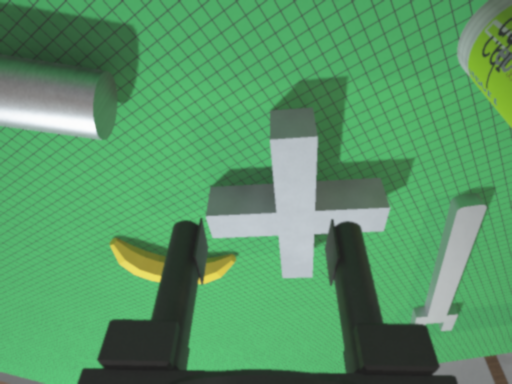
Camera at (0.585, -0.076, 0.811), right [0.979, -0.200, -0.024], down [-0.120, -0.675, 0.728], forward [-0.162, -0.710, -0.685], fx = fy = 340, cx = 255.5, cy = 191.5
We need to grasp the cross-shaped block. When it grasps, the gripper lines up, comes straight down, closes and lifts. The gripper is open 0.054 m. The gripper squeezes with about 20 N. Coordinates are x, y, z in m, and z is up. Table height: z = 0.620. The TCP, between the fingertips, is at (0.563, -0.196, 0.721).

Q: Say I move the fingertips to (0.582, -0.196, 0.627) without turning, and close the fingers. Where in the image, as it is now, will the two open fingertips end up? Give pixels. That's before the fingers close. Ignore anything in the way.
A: (254, 107) and (340, 106)

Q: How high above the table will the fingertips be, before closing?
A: 0.007 m

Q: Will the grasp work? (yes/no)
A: yes

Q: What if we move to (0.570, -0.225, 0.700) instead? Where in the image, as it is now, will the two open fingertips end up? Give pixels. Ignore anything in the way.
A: (239, 232) and (338, 232)

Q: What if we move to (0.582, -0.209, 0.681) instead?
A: (255, 183) and (355, 184)

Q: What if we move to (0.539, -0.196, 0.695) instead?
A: (168, 195) and (274, 196)

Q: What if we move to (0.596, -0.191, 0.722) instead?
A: (278, 218) and (409, 219)
